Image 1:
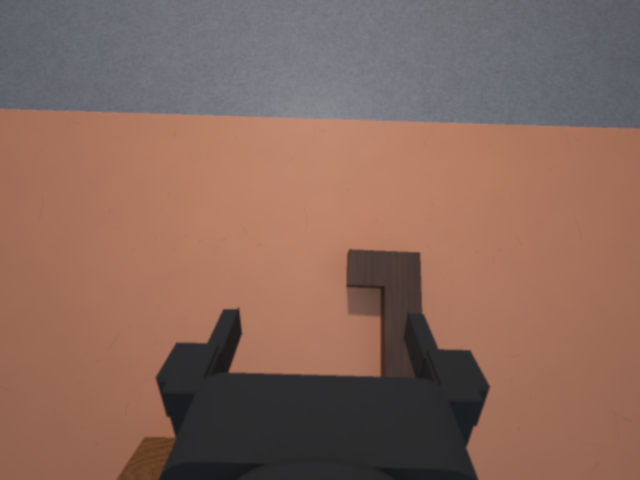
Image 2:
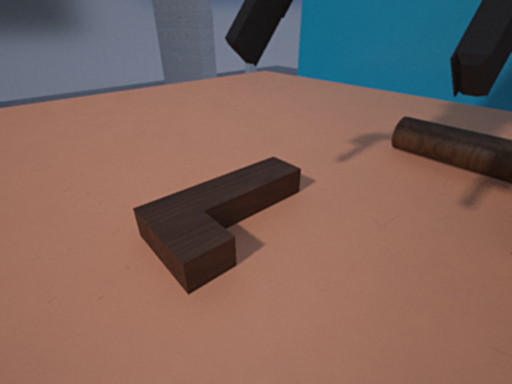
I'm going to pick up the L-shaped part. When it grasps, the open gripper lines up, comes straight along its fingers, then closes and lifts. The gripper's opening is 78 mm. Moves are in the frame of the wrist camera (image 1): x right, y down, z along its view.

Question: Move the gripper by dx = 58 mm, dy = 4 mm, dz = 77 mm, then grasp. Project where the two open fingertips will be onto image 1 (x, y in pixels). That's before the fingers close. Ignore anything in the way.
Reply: [348, 299] and [458, 302]

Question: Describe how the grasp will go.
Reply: It's held firmly, and lifts cleanly.

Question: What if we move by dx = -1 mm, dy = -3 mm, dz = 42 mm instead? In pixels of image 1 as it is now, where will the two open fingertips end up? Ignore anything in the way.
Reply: [255, 297] and [384, 300]

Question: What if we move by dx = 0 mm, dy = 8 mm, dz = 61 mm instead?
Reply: [263, 310] and [380, 313]
